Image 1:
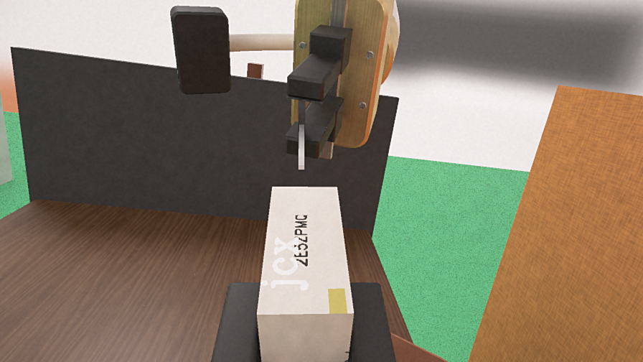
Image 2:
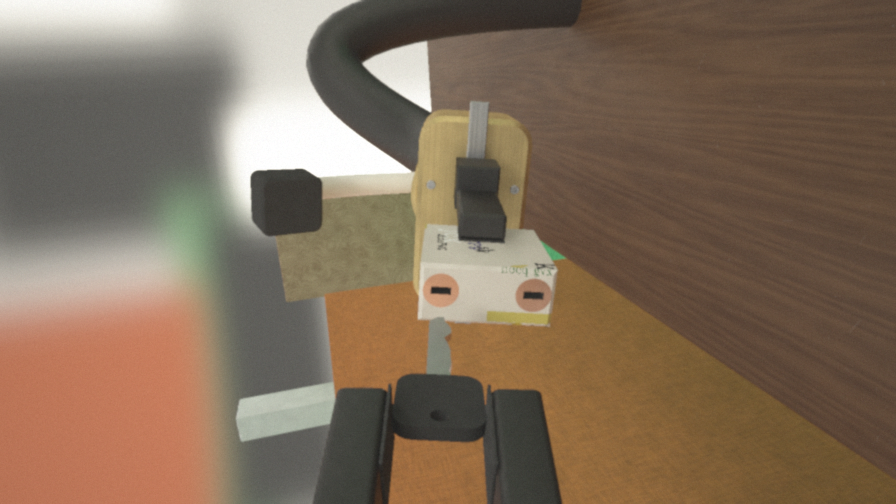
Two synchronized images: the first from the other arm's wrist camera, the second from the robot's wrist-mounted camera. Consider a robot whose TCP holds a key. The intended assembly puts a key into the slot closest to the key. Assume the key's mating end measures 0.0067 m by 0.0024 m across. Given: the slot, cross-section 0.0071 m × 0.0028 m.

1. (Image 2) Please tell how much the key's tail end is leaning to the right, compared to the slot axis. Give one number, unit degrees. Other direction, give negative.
0
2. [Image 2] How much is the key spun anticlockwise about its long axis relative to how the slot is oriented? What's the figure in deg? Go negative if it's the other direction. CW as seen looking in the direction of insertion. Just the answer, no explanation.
0
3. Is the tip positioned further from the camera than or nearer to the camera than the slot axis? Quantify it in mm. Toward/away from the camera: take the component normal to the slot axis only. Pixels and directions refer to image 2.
Further, 0.1 mm
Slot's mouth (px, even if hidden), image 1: (300, 202)
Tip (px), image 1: (301, 167)
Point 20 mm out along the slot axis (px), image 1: (301, 171)
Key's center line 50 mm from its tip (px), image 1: (301, 116)
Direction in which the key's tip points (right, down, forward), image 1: [0.04, 0.55, -0.83]
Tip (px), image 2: (440, 320)
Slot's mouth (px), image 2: (440, 290)
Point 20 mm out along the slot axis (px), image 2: (440, 315)
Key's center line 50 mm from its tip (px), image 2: (439, 424)
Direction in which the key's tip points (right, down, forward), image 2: [-0.01, -0.31, 0.95]
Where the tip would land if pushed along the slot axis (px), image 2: (440, 290)
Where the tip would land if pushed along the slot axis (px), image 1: (301, 202)
